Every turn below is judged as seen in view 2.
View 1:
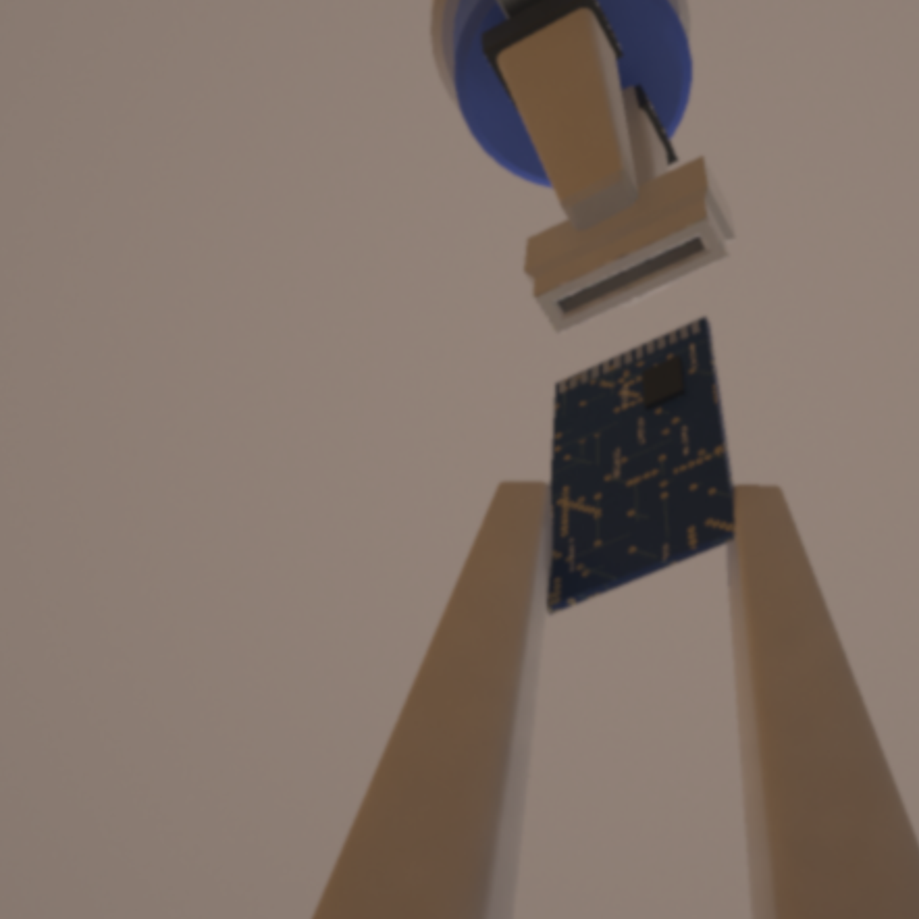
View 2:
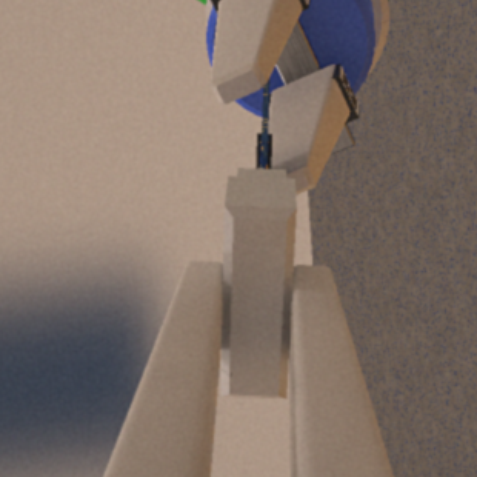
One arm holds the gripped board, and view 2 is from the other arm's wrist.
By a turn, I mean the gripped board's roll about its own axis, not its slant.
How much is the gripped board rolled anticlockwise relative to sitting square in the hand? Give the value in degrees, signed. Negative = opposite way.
-28
